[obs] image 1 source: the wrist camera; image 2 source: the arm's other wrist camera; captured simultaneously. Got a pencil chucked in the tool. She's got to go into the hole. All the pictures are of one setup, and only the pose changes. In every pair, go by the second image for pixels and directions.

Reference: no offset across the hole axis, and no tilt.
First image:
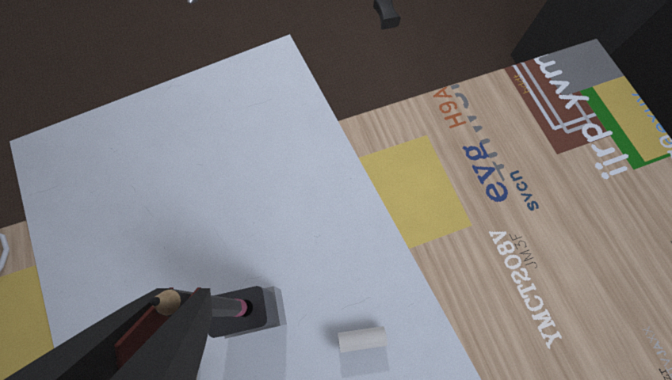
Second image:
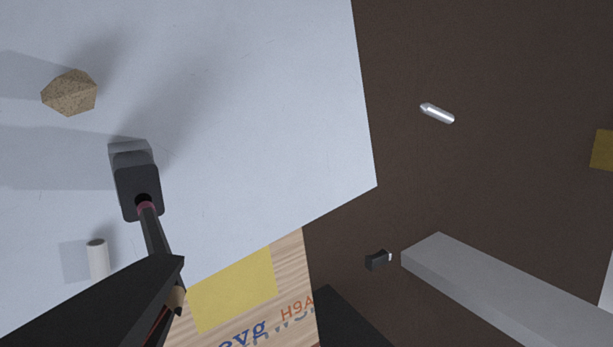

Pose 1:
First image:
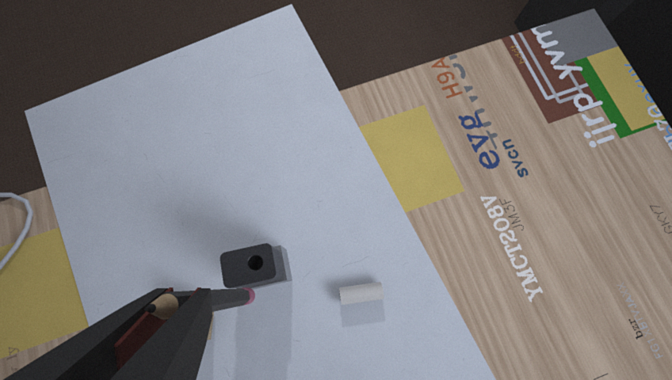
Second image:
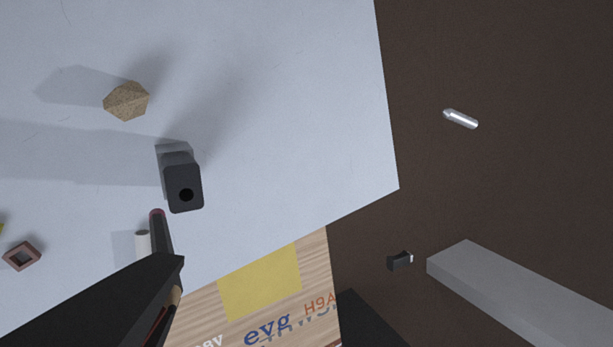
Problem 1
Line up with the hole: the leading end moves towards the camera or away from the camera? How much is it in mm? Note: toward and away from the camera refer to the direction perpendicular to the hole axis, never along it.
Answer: away, 3.5 mm
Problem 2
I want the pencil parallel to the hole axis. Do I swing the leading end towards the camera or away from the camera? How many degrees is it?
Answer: towards, 3°
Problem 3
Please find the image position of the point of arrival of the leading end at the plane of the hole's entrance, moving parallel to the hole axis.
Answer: (154, 198)
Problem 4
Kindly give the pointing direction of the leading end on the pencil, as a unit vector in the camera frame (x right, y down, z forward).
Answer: [-0.44, -0.21, 0.87]
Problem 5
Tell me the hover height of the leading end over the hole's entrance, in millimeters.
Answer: 32.1 mm
